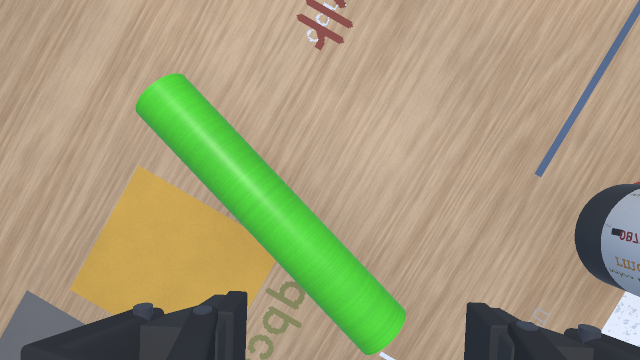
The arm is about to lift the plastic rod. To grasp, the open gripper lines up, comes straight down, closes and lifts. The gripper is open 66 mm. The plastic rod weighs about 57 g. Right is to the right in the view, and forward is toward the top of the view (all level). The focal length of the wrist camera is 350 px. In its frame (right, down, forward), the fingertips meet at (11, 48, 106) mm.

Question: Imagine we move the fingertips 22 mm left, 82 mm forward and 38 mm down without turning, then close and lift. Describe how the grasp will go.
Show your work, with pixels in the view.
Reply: Open fingertips: (213, 89) and (375, 94)
Their height above the table: 14 mm
Way in: a finger hits the plastic rod at (177, 109).
Answer: A finger hits the plastic rod on the way in.
